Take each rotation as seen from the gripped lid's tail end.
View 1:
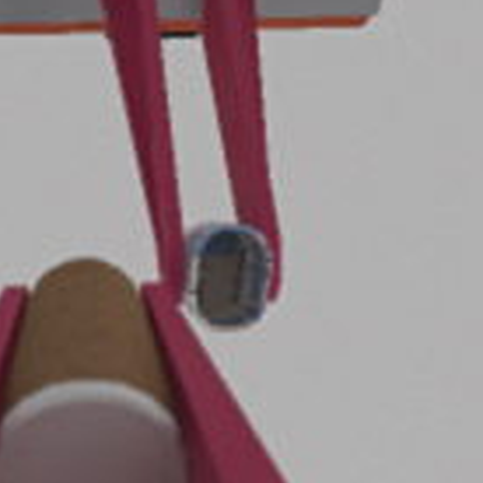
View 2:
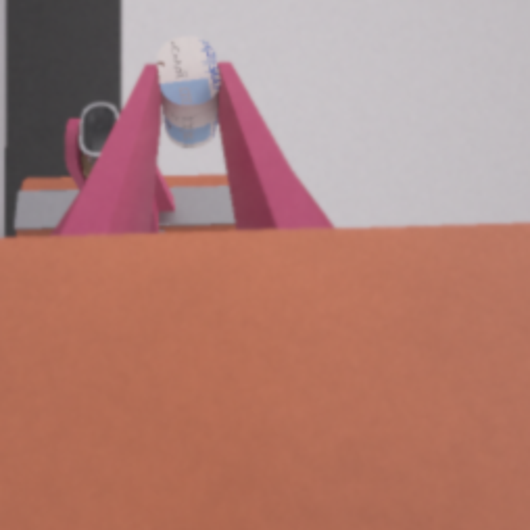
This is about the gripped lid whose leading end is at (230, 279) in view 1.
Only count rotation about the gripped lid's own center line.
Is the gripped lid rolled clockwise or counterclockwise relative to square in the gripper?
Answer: Counterclockwise
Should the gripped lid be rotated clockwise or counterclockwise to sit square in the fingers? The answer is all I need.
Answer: Clockwise
